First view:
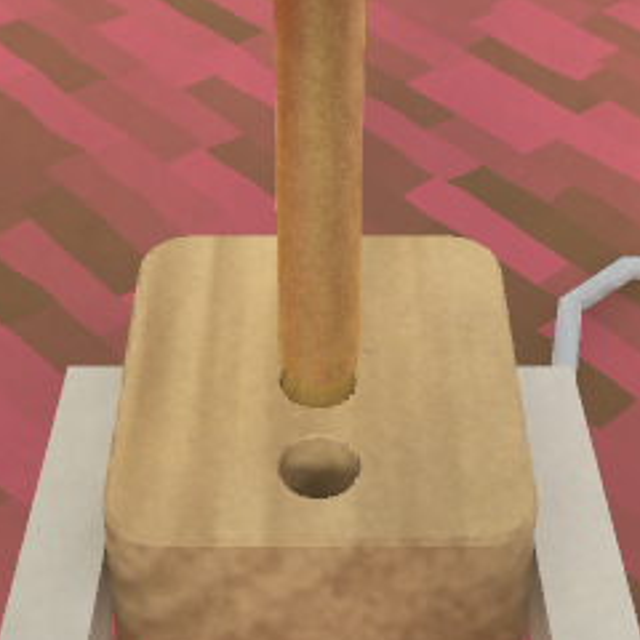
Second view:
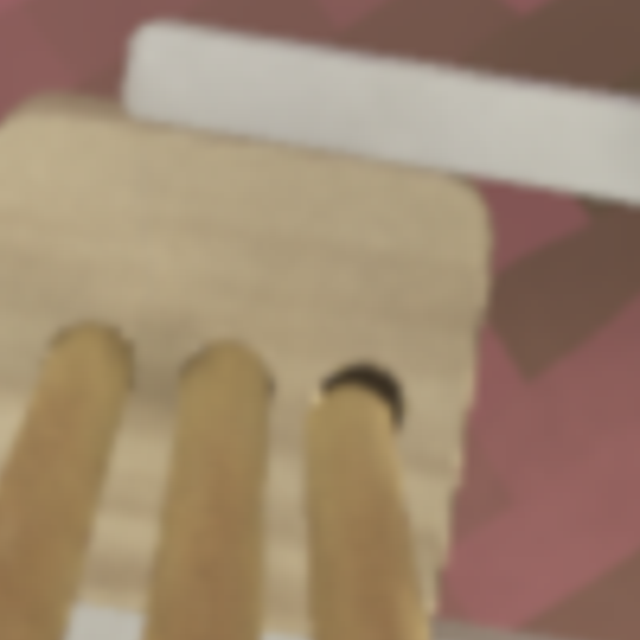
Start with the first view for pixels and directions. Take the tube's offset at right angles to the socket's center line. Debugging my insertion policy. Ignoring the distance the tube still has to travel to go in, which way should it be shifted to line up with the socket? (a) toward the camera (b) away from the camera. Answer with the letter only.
a
